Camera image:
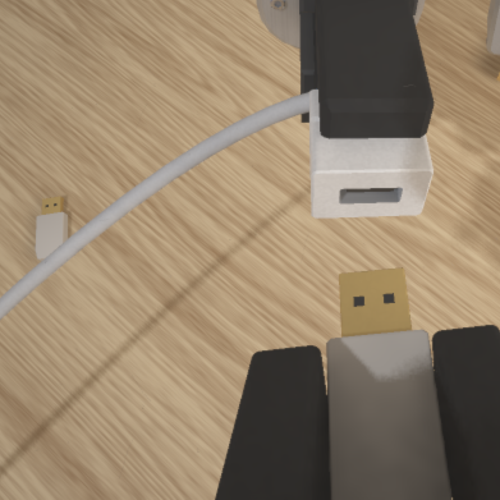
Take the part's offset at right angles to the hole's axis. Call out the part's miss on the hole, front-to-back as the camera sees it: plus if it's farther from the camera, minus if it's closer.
+2.3 mm

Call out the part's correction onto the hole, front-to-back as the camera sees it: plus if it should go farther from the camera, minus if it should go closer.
-2.3 mm

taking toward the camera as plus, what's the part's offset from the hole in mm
-2.3 mm

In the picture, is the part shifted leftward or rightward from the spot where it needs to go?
It's shifted leftward.

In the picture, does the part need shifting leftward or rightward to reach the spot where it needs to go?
It needs shifting rightward.

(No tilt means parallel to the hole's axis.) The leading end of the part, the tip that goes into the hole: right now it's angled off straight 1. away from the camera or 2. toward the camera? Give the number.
2

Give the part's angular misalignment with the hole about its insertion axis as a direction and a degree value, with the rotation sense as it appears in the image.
anticlockwise 8 deg

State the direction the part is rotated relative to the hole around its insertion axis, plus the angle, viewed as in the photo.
counterclockwise, 8°

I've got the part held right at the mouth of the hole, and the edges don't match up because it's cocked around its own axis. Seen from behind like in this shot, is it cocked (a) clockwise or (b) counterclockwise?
b
